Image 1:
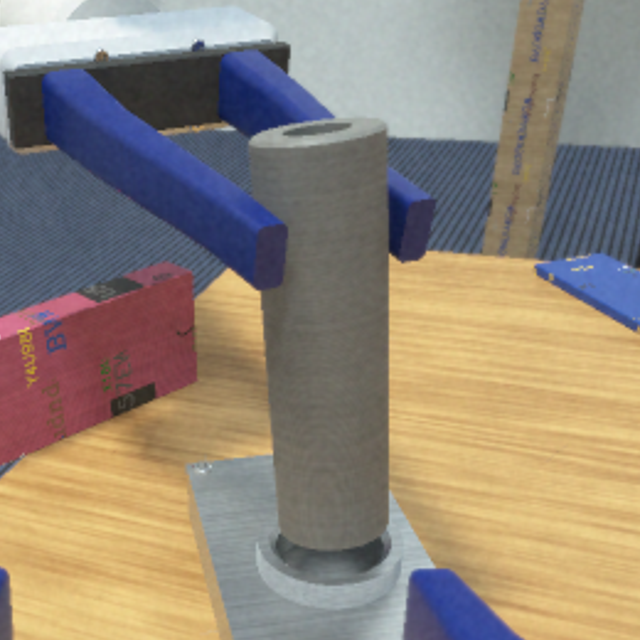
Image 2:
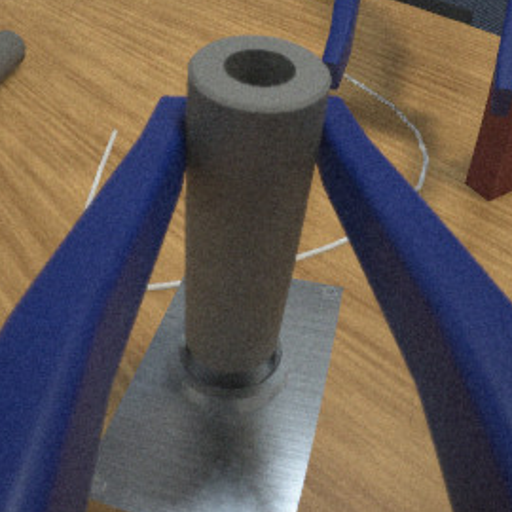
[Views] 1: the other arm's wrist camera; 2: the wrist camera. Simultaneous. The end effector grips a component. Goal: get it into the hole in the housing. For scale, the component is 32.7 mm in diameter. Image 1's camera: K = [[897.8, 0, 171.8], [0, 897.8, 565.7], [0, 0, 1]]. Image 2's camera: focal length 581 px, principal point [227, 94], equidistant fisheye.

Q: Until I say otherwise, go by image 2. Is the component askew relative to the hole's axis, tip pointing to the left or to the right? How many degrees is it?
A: Left, 2°
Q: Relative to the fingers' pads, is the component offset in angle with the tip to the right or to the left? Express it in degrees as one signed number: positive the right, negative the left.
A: -3
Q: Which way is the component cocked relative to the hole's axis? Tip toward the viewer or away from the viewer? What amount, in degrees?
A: Away, 7°
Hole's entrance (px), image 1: [329, 539]
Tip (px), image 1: [333, 521]
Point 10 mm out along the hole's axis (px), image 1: [331, 513]
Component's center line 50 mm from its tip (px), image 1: [326, 362]
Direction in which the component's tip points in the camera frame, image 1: [0.13, 0.84, 0.53]
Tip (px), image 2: [231, 332]
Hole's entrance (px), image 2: [230, 349]
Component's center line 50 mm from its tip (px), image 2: [241, 239]
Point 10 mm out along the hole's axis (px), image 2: [231, 331]
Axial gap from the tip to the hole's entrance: 7.8 mm
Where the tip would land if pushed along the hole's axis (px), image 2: [230, 346]
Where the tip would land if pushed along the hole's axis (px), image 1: [331, 542]
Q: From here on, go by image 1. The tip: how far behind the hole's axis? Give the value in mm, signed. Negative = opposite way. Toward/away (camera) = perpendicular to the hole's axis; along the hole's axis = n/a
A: -1.1
